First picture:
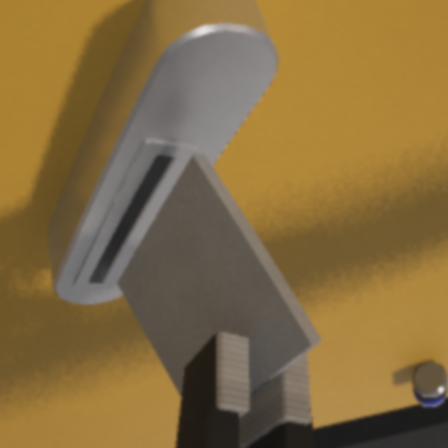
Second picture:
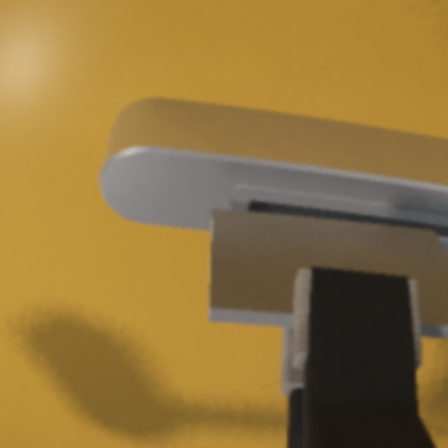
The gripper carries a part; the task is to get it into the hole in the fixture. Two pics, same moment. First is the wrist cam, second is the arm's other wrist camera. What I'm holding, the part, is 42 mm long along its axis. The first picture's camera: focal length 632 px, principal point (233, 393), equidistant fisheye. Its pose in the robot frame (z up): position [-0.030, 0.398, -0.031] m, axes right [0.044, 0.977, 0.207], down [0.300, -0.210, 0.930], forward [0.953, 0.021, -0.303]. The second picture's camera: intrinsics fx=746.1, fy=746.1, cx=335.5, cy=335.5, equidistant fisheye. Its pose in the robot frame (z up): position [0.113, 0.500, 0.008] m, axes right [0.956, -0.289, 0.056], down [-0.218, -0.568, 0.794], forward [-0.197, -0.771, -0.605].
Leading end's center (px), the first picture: (153, 225)
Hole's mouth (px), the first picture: (125, 227)
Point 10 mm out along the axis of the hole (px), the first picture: (131, 263)
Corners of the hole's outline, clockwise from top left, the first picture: (157, 156), (174, 158), (102, 282), (89, 282)
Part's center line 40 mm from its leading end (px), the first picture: (246, 383)
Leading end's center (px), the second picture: (324, 224)
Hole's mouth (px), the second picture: (358, 221)
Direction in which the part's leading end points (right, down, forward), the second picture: [-0.14, -0.53, 0.84]
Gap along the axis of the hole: 5.3 mm
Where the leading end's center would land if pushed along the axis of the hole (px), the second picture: (323, 207)
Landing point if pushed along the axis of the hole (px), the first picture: (150, 205)
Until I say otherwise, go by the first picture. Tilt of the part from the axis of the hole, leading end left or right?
Left
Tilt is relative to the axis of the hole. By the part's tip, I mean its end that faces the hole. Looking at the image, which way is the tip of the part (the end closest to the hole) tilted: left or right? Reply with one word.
left
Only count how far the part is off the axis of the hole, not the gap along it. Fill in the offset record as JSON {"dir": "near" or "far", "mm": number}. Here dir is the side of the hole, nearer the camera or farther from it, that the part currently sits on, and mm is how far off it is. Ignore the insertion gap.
{"dir": "near", "mm": 6.7}
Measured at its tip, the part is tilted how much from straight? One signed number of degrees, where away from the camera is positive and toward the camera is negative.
-9°
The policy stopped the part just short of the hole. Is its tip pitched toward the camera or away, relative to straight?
Its tip is pitched toward the camera.
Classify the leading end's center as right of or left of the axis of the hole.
Right
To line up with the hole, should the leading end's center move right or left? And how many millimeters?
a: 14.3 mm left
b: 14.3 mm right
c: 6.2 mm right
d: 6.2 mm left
d
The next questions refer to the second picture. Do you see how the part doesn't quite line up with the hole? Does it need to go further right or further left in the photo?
It needs to go further right.
